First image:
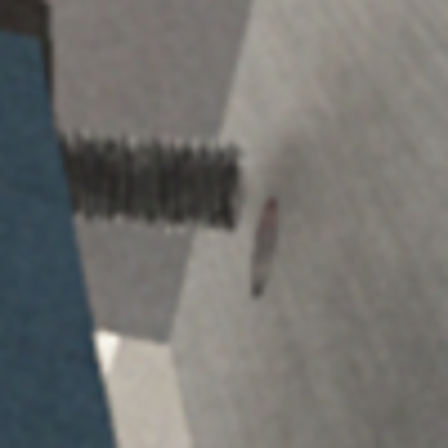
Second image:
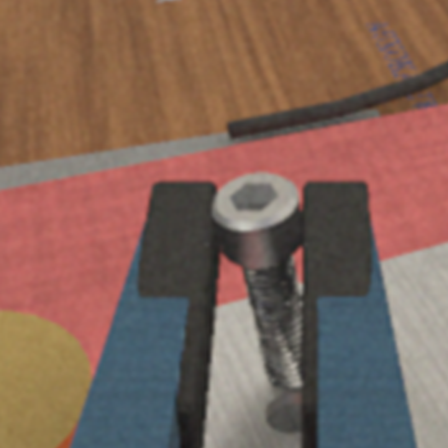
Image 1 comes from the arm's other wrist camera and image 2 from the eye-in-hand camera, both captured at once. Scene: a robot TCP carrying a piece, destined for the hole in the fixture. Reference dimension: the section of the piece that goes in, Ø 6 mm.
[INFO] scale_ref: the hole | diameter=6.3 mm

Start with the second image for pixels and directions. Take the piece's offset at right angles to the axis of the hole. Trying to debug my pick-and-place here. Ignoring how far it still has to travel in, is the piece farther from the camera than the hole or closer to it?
Farther

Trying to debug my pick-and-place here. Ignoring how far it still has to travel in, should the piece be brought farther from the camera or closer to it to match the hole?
Closer

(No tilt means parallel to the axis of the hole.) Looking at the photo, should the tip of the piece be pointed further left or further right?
It should be pointed further left.

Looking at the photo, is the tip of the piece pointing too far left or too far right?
It's pointing too far right.

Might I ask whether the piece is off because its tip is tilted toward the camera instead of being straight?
No
